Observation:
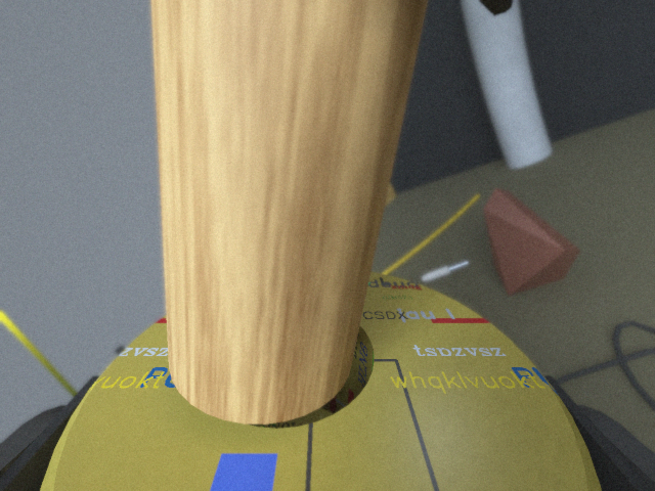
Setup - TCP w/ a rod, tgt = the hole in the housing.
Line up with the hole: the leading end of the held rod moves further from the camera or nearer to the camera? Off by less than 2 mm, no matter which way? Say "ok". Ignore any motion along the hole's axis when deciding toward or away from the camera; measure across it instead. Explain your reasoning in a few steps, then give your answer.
Tip at (266, 344), hole at (289, 348)
Gap along the axis ≈ 2.0 mm
Pushed straight in, it lands at (267, 354)
Its miss has a component of 2.7 px nearer to the camera
Scale that way ≈ 4.27 px/mm
Offset = 2.7 / 4.27 = 0.6 mm
So: ok
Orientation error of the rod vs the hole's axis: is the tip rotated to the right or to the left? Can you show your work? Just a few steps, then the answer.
Tip at (266, 344)
30 mm back along its center line: (283, 147)
If it were straight, that would be at (249, 145)
The difference has a component of 34.0 px to the right
At about 8.25 px/mm, that's 34.0 / 8.25 = 4.1 mm
Its back end leans asin(4.1 / 30) = 8° that way, so its tip points to the left
So: left
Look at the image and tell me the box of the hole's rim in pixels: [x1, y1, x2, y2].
[199, 303, 374, 427]
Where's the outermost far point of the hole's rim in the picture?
(284, 303)
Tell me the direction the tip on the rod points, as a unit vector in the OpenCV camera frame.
[-0.14, 0.93, 0.33]
